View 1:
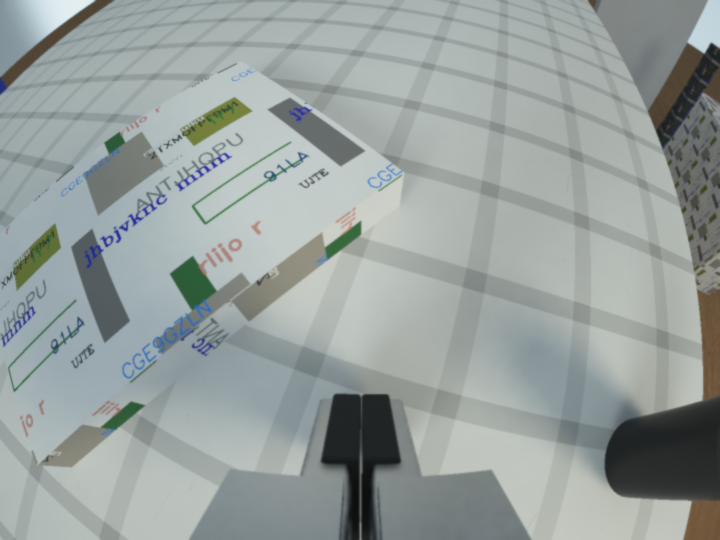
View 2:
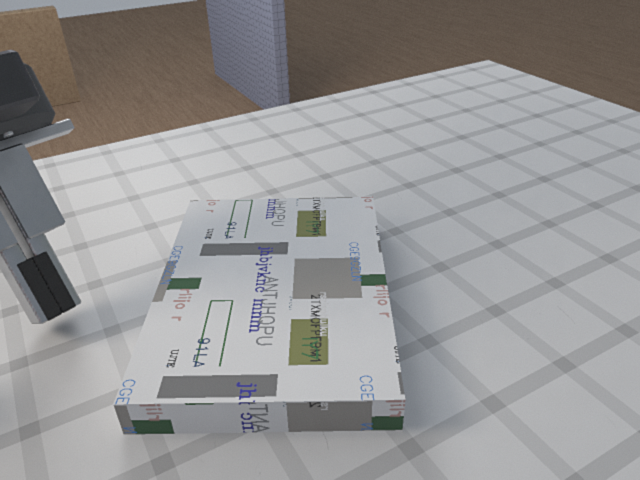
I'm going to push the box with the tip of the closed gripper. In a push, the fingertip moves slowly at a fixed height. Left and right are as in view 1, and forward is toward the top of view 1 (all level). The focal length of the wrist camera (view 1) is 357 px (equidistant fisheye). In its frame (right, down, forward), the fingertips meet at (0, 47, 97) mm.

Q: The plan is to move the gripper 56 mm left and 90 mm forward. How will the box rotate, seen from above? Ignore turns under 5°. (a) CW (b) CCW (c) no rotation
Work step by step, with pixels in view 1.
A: The push goes from (361, 431) to (226, 191).
In view 1, it goes mostly up.
The center of mass is at (146, 221).
The push's line passes right of the center of mass.
Pushing up, right of the center of mass, turns it counterclockwise.
Answer: b
